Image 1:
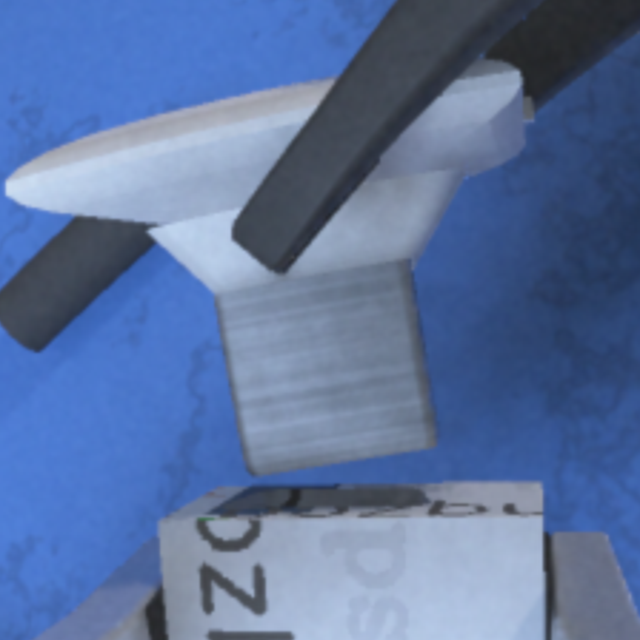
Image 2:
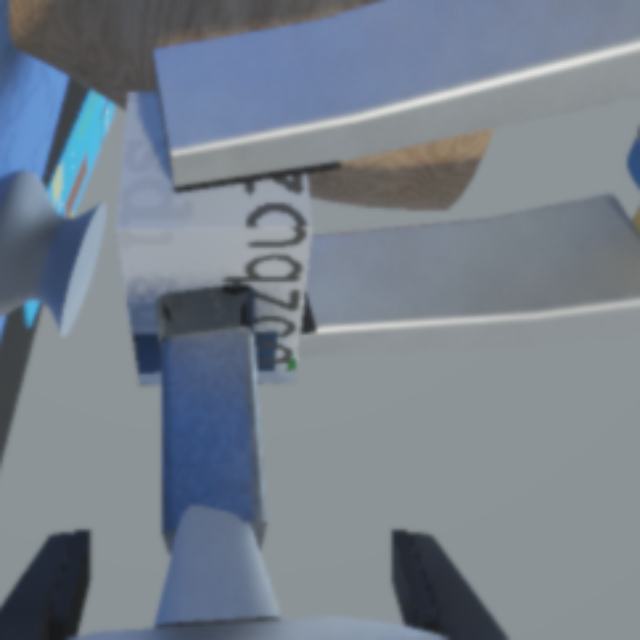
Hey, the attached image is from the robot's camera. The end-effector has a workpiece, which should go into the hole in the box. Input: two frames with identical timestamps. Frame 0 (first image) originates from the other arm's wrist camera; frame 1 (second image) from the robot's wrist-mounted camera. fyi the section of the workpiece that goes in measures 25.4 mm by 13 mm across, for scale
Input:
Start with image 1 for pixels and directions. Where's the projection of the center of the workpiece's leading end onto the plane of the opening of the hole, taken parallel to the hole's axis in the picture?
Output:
x=350, y=497
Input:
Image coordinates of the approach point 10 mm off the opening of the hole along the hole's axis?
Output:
x=328, y=422
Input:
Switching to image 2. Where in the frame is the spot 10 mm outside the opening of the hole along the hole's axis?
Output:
x=206, y=394
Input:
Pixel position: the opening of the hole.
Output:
x=206, y=330
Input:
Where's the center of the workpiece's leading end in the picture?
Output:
x=207, y=357
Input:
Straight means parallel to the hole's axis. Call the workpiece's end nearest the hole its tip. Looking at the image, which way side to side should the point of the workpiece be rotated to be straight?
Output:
Right
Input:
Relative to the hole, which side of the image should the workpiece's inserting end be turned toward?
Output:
Right
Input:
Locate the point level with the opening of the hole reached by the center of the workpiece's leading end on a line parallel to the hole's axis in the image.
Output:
x=207, y=321
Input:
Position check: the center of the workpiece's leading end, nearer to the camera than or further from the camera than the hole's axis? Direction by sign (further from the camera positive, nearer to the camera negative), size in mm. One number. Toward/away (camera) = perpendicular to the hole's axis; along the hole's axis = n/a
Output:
-3
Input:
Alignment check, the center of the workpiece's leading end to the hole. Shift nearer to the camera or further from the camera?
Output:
further
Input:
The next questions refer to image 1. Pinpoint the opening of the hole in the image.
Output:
x=331, y=497
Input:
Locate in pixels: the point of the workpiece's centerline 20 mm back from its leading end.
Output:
x=322, y=303
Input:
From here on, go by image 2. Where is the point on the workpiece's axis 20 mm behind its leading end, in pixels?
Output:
x=213, y=510
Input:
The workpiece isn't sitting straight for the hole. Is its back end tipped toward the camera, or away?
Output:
Away
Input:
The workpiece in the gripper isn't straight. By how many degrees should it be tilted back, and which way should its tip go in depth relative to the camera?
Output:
8°, tip away from the camera
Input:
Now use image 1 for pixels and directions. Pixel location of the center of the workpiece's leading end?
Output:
x=349, y=454
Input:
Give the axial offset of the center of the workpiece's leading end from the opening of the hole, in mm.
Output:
6
